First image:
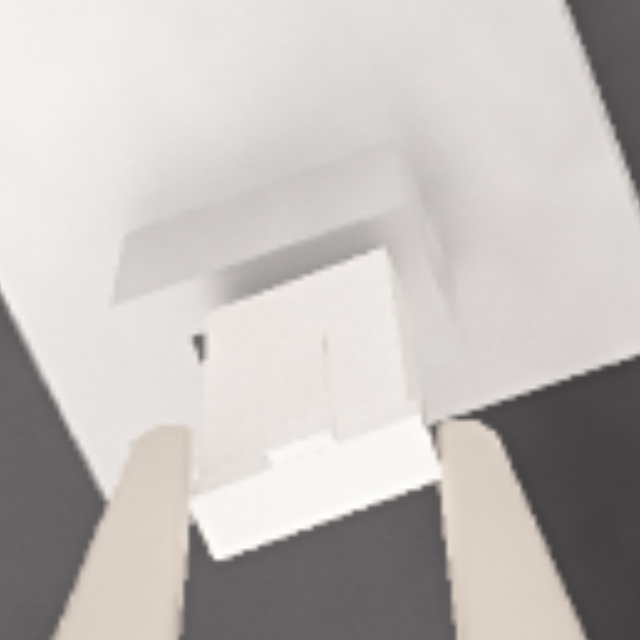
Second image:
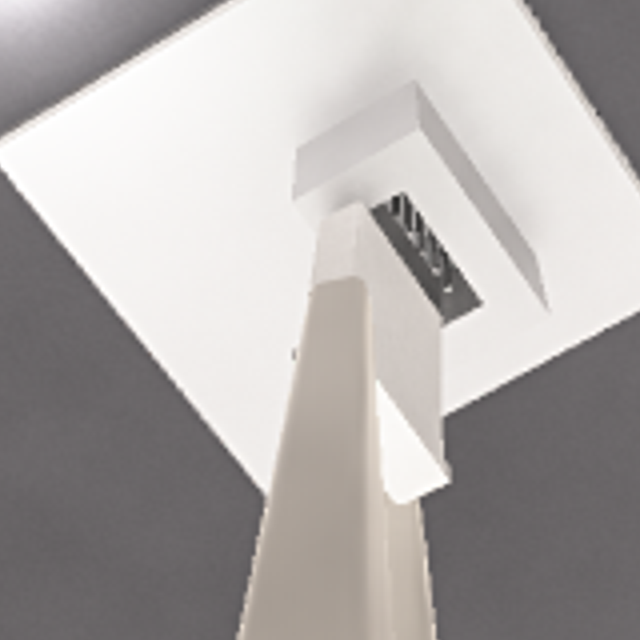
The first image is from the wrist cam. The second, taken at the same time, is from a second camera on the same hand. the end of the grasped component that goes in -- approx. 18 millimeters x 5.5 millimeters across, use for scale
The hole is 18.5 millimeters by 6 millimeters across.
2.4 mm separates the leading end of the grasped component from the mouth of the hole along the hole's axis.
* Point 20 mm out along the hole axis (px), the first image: (287, 477)
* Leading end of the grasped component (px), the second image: (381, 267)
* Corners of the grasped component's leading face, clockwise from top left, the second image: (319, 219), (359, 198), (441, 314), (401, 335)
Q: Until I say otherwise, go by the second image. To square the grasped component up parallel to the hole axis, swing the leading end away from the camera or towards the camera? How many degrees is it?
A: Towards, 1 degree
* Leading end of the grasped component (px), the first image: (306, 302)
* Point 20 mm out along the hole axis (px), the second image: (432, 372)
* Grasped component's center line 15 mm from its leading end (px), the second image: (375, 348)
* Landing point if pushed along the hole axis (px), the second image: (380, 256)
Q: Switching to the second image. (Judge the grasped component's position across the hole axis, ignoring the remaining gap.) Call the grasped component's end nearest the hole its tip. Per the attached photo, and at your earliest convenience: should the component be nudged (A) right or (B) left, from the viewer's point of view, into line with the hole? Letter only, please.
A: A
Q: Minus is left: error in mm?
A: -5 mm
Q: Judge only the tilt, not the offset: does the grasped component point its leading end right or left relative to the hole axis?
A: Right
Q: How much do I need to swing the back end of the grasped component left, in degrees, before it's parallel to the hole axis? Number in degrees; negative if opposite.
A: -3
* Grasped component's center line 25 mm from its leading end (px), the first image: (315, 478)
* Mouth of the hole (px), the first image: (289, 331)
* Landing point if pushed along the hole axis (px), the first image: (306, 287)
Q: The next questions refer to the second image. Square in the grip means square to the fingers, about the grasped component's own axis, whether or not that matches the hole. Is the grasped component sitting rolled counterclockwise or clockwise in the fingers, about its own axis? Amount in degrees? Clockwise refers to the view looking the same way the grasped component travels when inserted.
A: Counterclockwise, 20 degrees
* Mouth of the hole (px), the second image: (423, 260)
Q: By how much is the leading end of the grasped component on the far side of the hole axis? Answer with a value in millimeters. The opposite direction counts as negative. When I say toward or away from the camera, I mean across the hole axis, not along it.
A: -1
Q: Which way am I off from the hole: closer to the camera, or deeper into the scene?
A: Closer to the camera.
